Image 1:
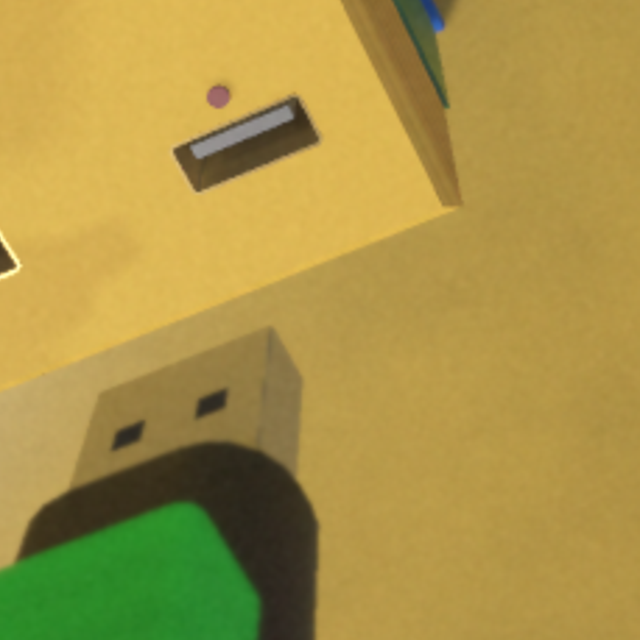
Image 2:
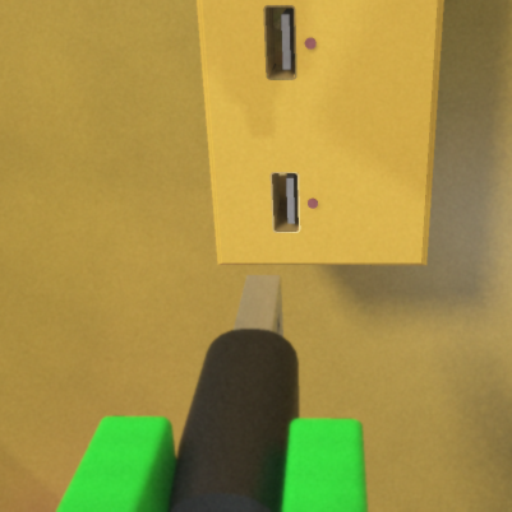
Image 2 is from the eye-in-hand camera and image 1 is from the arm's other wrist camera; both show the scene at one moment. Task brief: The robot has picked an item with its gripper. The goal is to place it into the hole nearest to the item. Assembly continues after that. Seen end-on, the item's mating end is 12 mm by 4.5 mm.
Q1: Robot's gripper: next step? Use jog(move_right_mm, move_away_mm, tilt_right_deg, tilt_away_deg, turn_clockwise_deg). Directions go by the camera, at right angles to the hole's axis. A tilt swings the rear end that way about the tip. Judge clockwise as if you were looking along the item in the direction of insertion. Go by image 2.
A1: jog(0.0, 0.0, 0, 0, 0)
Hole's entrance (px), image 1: (245, 145)
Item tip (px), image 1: (200, 385)
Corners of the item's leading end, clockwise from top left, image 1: (97, 391), (272, 321), (305, 379), (131, 446)
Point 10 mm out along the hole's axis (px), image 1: (235, 201)
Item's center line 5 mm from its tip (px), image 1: (189, 441)
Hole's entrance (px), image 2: (285, 202)
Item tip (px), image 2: (265, 312)
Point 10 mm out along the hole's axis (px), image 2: (280, 228)
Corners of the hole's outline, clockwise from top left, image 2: (271, 173), (297, 173), (298, 231), (274, 231)
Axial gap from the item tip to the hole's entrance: 32.7 mm
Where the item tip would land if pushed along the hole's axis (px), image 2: (285, 203)
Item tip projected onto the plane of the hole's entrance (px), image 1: (245, 145)
